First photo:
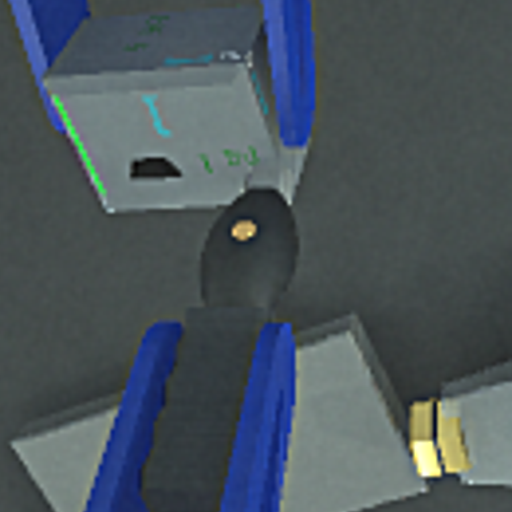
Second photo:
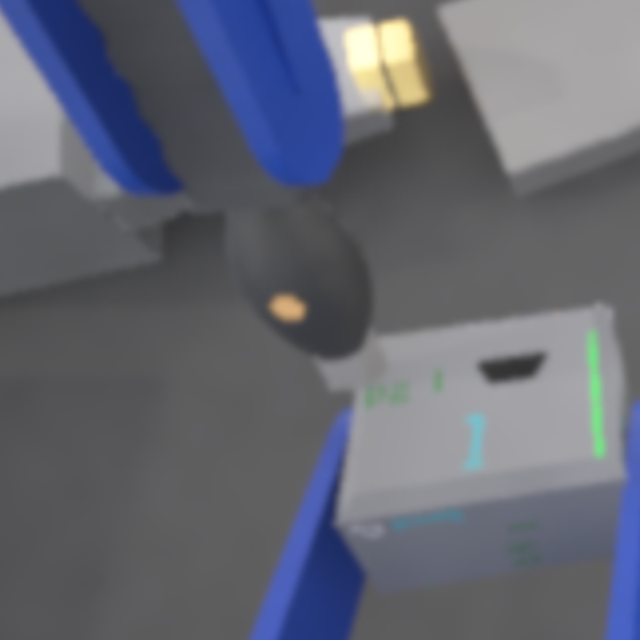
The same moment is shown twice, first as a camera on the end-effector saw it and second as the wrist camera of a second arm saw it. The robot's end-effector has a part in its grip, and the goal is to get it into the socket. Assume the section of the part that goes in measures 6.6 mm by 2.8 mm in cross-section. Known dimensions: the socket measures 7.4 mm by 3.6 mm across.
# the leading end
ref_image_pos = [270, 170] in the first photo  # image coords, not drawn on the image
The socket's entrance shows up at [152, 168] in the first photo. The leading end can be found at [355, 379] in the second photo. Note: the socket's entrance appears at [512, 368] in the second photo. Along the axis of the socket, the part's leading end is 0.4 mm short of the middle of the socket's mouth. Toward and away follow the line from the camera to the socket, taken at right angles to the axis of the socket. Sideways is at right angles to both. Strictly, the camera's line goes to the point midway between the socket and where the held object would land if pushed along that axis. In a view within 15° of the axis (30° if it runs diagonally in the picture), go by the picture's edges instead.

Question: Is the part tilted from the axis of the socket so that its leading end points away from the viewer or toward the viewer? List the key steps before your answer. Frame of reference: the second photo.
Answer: Leading end at [355, 379]
30 mm back along its center line: [238, 138]
If it were straight, that would be at [244, 155]
The difference has a component of 19.8 px away from the viewer
At about 6.72 px/mm, that's 19.8 / 6.72 = 2.9 mm
Its back end leans asin(2.9 / 30) = 6° that way, so its leading end points toward the viewer
Answer: toward

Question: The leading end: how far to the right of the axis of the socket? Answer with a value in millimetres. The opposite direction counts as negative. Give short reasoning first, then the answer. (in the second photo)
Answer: Leading end at [355, 379], socket at [512, 368]
Gap along the axis ≈ 0.4 mm
Pushed straight in, it lands at [356, 381]
Its miss has a component of 149.6 px to the left
Scale that way ≈ 10.2 px/mm
Offset = 149.6 / 10.2 = 14.7 mm
Answer: -14.7

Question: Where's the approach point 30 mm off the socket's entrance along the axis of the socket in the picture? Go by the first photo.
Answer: [67, 343]

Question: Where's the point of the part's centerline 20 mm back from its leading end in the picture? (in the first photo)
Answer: [242, 290]

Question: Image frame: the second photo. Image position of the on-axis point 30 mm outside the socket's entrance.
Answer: [442, 146]

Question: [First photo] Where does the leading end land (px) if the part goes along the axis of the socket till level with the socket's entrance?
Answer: [270, 168]
